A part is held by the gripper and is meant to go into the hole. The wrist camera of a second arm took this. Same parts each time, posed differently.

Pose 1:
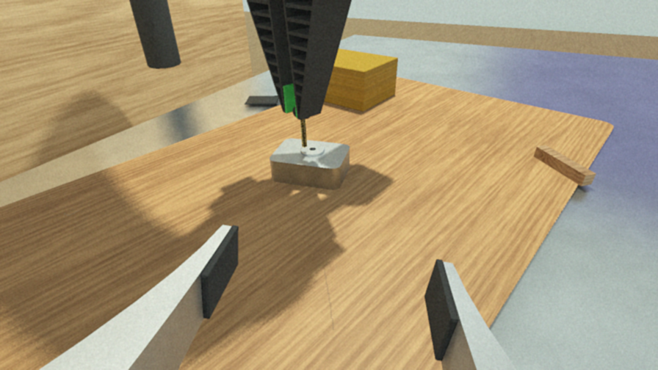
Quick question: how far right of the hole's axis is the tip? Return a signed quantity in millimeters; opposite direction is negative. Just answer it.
-6
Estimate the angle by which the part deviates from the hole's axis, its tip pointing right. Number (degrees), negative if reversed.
0
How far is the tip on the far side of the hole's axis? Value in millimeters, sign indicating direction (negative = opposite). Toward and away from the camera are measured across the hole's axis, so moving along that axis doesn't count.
-4
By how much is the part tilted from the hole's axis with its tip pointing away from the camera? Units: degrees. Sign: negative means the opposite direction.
0
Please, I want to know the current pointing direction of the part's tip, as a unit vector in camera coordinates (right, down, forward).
[0.02, 0.84, 0.55]

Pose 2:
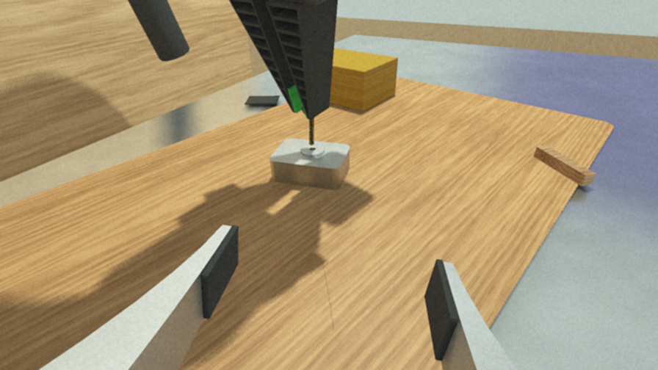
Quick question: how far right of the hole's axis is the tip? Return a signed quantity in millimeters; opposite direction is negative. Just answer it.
-1
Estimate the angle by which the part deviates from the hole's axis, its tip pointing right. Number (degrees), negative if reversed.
-3
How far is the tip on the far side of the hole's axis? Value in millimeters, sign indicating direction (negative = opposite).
-1
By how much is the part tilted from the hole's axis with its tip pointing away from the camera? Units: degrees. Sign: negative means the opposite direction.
-4
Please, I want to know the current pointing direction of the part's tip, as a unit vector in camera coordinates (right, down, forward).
[-0.02, 0.87, 0.49]

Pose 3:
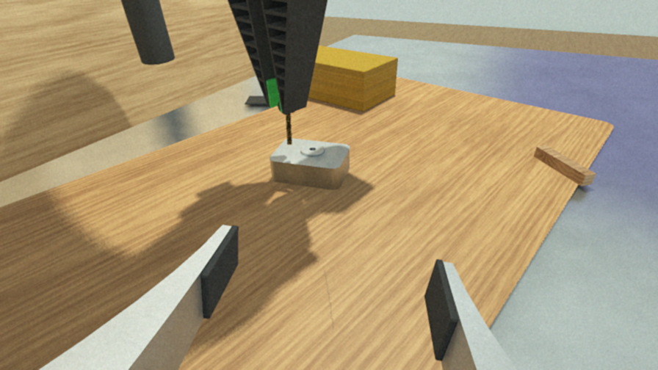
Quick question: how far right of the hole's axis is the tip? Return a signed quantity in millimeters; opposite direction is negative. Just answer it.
-16
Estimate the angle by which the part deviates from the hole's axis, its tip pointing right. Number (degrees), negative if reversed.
-1
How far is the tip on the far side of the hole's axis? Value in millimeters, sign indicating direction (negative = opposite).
-11
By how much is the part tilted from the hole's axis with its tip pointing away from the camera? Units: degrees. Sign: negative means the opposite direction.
-14
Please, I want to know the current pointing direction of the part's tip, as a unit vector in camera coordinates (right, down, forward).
[0.02, 0.94, 0.33]

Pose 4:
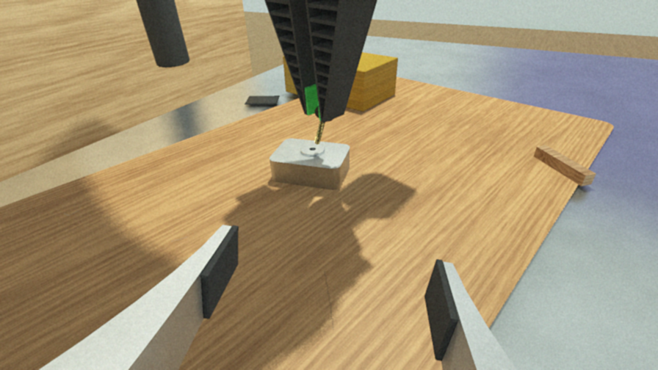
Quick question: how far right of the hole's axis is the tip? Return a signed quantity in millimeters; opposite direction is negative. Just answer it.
3
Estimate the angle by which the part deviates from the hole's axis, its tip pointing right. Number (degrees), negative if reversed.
-13
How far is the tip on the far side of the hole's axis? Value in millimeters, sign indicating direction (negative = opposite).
-5
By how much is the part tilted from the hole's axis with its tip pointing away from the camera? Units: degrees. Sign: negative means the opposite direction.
15
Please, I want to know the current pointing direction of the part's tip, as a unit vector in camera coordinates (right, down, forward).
[-0.21, 0.65, 0.73]

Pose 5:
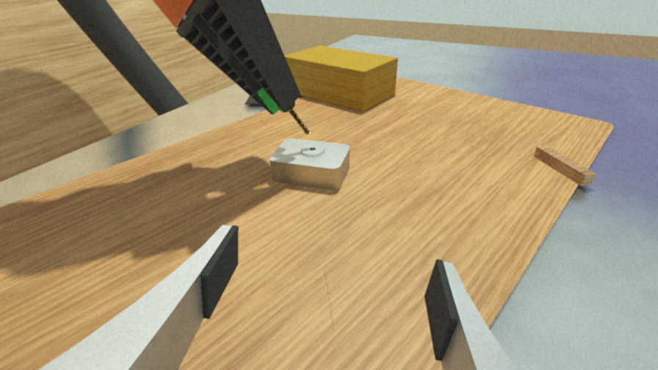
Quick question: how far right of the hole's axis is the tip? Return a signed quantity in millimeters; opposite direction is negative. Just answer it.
-3
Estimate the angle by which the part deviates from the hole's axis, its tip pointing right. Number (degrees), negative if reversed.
33
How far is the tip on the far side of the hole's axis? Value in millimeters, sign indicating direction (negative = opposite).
3
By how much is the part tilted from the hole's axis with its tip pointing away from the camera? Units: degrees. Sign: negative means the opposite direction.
-6
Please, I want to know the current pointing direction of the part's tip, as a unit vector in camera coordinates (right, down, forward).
[0.57, 0.72, 0.41]

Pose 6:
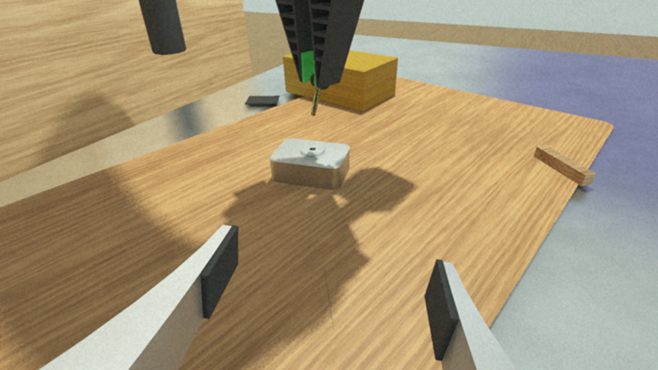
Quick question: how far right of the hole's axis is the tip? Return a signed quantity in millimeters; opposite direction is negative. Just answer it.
1
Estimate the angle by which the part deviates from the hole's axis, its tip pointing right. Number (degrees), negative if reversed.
-13
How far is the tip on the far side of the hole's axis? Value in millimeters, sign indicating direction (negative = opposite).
3
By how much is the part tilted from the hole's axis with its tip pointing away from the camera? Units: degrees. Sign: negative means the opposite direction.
13
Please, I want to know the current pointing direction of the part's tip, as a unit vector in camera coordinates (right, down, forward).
[-0.21, 0.69, 0.69]

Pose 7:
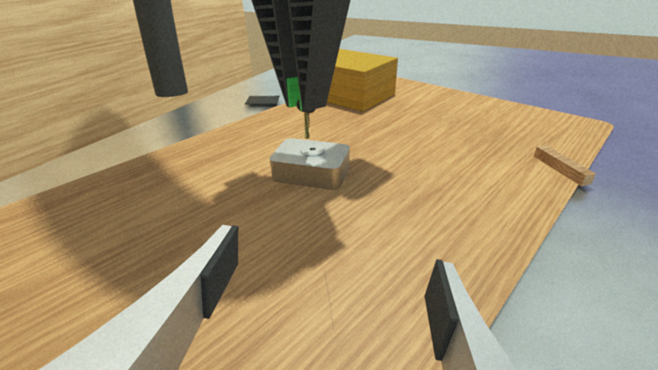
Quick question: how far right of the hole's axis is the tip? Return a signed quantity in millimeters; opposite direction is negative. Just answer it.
-4
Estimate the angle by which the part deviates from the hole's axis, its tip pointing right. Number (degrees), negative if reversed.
-2
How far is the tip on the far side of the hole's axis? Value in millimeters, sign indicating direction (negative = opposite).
-2
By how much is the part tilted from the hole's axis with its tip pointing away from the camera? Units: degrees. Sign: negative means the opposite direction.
11
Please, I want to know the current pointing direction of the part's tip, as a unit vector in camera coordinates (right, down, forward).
[-0.02, 0.72, 0.70]

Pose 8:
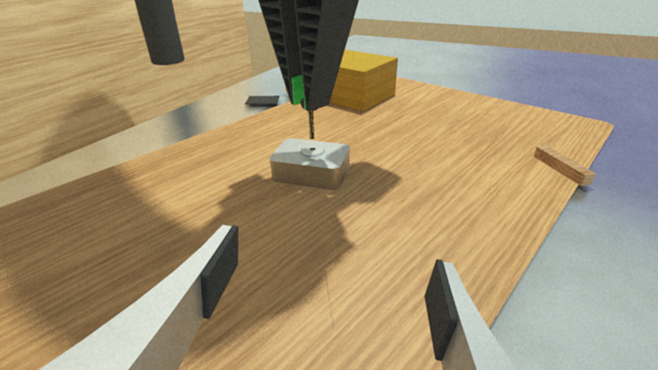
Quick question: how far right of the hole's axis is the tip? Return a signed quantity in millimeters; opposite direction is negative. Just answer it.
0
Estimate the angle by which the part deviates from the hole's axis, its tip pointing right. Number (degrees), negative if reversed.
0
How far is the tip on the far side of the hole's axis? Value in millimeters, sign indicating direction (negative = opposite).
0
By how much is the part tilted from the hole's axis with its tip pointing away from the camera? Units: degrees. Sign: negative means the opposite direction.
0
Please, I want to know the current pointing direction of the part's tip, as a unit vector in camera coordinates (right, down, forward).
[0.02, 0.84, 0.55]
